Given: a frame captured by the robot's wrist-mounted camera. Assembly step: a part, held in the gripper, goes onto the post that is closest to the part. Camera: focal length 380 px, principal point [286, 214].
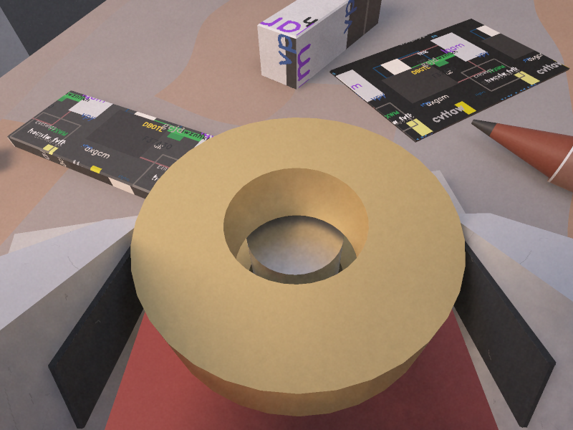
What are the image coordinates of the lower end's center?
[296, 263]

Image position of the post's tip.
[294, 231]

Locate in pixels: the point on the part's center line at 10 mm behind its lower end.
[295, 227]

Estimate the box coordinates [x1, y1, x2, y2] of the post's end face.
[246, 195, 343, 274]

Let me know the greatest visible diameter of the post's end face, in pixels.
97 px

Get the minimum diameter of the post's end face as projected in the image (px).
79 px

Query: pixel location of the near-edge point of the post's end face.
[295, 274]

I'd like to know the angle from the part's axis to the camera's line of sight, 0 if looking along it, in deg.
31°

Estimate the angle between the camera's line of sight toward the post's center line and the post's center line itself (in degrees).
36°

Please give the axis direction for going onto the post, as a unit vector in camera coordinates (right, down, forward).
[0.03, 0.62, 0.79]

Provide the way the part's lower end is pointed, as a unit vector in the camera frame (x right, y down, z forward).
[0.03, 0.62, 0.79]

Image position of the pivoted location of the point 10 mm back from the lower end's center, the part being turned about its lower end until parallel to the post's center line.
[295, 227]

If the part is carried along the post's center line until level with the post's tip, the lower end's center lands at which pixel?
[296, 267]

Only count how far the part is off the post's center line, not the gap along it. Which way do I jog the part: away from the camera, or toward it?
away

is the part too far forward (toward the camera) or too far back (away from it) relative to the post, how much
too far forward, 7.2 mm

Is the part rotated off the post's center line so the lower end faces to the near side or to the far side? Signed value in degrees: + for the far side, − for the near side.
0

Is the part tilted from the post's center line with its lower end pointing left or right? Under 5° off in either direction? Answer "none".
none
